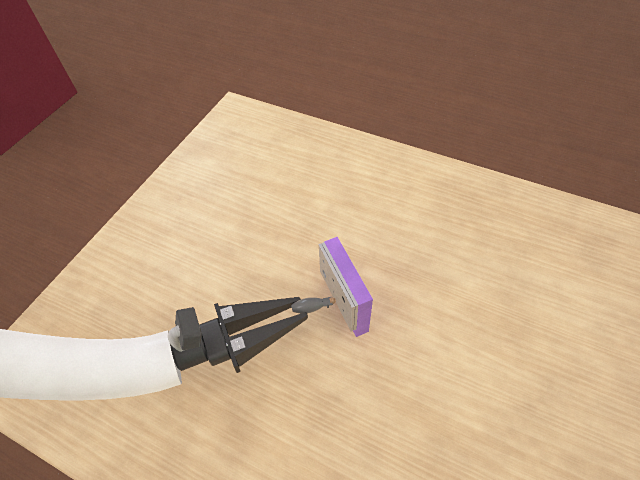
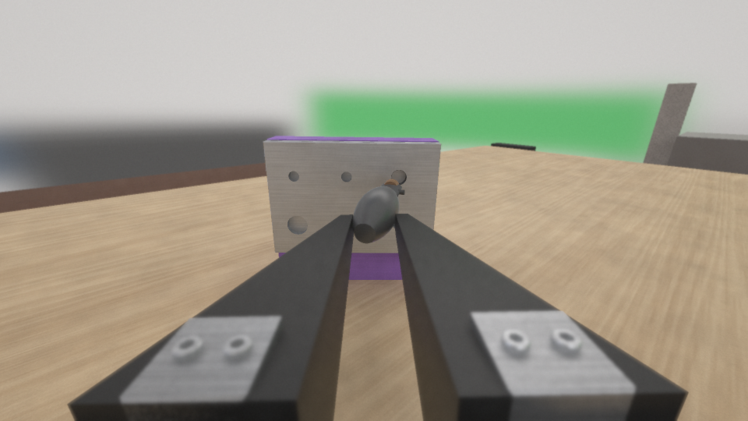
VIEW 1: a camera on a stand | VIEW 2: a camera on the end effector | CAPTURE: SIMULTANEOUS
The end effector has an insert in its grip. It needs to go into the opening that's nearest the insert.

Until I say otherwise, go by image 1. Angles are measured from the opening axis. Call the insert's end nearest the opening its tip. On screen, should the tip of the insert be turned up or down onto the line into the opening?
up

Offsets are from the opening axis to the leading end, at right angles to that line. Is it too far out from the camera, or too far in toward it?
Too far out from the camera, 3.8 mm.

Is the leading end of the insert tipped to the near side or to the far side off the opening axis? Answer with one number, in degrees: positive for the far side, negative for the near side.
-14

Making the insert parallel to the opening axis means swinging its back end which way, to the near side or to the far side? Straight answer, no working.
near side
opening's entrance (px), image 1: (343, 299)
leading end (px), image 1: (335, 300)
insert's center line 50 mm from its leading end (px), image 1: (302, 306)
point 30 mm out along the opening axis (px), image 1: (324, 307)
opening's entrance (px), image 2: (398, 177)
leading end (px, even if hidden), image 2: (393, 184)
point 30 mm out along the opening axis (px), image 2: (403, 189)
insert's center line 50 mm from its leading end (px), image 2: (373, 219)
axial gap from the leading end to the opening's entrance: 10.2 mm
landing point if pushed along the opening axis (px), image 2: (391, 180)
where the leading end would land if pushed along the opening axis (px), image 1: (342, 297)

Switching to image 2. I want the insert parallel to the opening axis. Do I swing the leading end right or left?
left

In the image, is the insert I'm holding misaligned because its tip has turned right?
Yes
